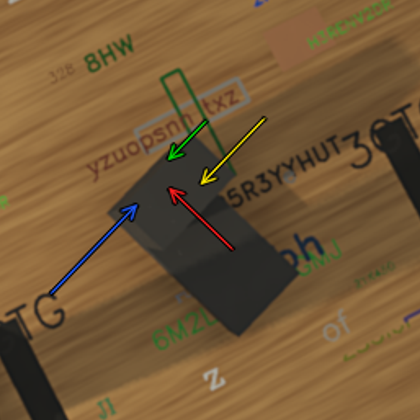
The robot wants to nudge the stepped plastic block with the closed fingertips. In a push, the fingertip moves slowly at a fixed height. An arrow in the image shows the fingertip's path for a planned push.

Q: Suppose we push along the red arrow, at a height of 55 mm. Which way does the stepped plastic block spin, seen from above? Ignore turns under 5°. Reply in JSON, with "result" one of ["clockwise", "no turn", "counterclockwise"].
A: {"result": "no turn"}
